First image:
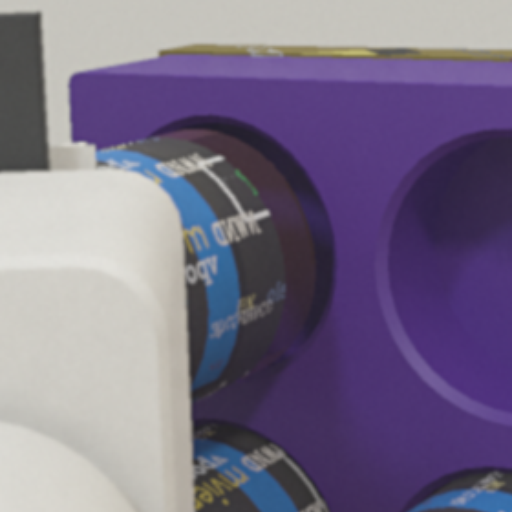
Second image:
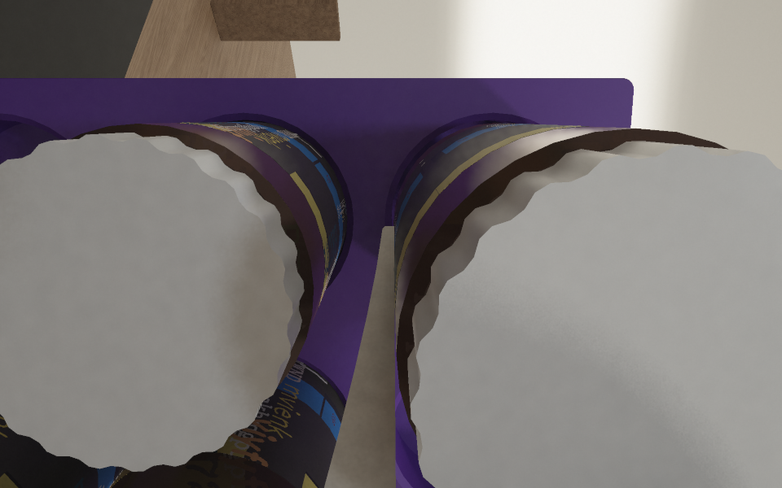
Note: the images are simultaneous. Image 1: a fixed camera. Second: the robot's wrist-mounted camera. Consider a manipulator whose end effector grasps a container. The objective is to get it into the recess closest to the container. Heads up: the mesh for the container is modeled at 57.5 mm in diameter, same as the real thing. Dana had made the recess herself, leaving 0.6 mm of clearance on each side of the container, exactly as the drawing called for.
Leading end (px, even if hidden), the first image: [209, 253]
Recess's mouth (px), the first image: [216, 250]
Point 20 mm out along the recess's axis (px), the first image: [167, 267]
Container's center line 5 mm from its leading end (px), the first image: [197, 257]
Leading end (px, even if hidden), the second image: [491, 223]
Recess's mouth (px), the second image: [489, 220]
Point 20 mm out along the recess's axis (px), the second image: [501, 232]
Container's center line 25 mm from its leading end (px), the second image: [507, 240]
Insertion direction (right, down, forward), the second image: [0.00, -0.21, 0.98]
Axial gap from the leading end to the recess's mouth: 3 mm
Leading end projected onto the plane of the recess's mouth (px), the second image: [489, 221]
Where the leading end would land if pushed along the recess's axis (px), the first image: [218, 250]
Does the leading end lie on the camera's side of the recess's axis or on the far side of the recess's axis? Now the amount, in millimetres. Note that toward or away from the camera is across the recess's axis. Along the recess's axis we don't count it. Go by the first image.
0 mm
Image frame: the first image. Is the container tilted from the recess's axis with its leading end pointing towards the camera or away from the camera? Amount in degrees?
0 degrees
